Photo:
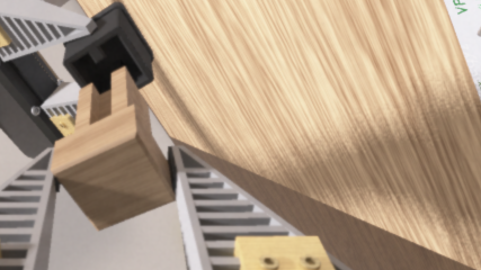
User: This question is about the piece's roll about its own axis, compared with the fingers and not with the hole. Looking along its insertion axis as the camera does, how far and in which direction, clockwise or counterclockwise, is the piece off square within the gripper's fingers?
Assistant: It's 28° counterclockwise off square in the fingers.

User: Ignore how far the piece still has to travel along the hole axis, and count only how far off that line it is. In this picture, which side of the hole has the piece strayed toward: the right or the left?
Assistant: It has strayed toward the right.

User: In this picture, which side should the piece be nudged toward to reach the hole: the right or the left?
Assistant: It should be nudged toward the left.

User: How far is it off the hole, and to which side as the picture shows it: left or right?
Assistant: 2 mm to the right

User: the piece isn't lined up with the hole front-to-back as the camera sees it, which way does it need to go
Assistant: forward, toward the camera

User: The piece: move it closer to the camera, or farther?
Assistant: Closer

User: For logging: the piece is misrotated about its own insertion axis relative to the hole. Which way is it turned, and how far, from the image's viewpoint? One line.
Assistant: clockwise 4 degrees
